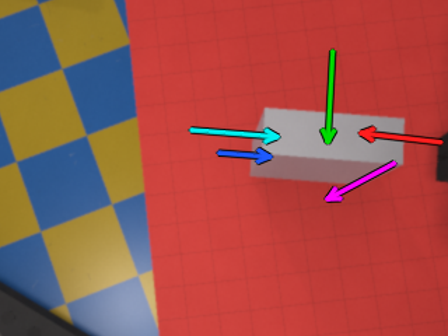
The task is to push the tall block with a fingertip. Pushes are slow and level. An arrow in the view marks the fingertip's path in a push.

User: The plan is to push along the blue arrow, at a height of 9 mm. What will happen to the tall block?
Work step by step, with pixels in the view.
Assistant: The push goes from (219, 152) to (269, 156).
In the view, it goes mostly right.
The center of mass is at (318, 150). Projected to the push's height, it's at (309, 159).
The push's line passes through the center of mass.
Pushing right, through the center of mass, slides it with almost no turn.
Answer: It slides along with almost no turn.
